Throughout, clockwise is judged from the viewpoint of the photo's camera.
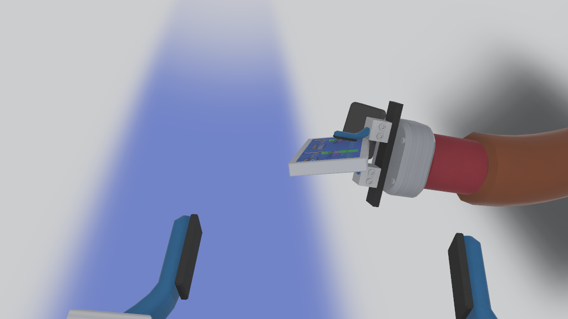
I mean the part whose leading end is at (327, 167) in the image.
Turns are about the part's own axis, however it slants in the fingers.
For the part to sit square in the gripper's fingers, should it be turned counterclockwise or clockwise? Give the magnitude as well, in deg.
clockwise, 17 degrees
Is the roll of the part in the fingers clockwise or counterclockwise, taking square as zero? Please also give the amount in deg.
counterclockwise, 17 degrees
